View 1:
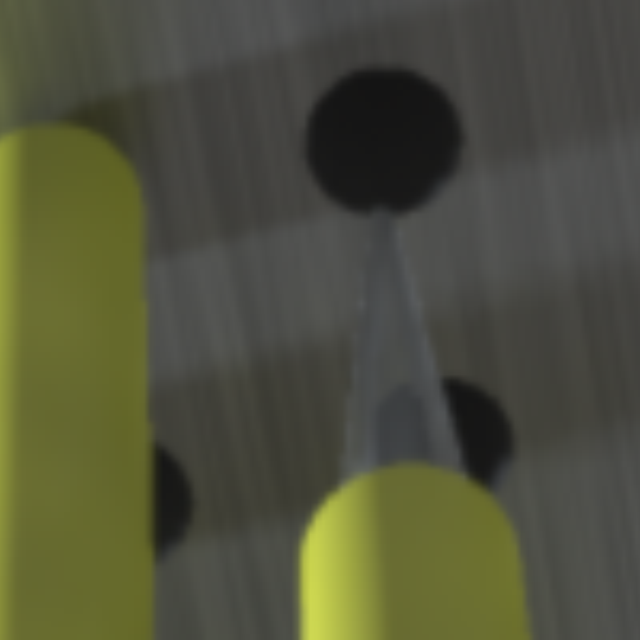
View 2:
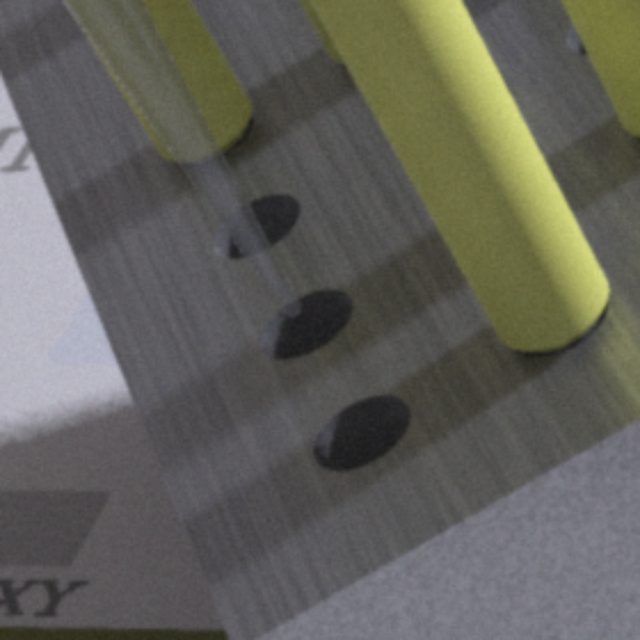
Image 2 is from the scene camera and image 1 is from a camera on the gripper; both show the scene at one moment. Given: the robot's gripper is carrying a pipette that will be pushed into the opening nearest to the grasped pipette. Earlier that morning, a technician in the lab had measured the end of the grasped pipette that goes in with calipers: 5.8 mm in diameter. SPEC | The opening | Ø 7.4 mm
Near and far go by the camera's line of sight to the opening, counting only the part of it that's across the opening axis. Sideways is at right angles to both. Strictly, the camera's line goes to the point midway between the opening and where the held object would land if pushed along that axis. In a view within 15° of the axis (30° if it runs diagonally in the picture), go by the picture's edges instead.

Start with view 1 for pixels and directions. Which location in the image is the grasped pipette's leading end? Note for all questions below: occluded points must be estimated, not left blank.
(381, 220)

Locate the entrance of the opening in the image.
(383, 142)

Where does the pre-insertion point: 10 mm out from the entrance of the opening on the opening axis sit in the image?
(393, 221)

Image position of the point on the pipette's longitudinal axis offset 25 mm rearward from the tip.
(397, 405)

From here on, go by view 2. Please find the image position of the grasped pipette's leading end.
(293, 310)

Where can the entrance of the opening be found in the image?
(362, 432)

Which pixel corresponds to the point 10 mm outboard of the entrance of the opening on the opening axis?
(294, 324)

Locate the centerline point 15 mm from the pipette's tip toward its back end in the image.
(187, 137)

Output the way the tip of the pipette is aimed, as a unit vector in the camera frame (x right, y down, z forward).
[0.32, 0.60, 0.74]

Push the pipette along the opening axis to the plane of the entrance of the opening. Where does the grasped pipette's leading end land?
(370, 434)

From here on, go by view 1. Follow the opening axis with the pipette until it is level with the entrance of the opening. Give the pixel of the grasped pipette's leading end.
(370, 131)

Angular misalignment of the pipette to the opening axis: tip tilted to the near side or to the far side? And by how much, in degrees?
4° to the far side

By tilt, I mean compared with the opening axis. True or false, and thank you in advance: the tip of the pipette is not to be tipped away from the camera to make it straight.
True

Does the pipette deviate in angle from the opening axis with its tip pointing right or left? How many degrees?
1° right

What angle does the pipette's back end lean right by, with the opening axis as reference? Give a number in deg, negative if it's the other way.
-1

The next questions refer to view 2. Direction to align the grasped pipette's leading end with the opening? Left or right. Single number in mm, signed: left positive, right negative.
0.4
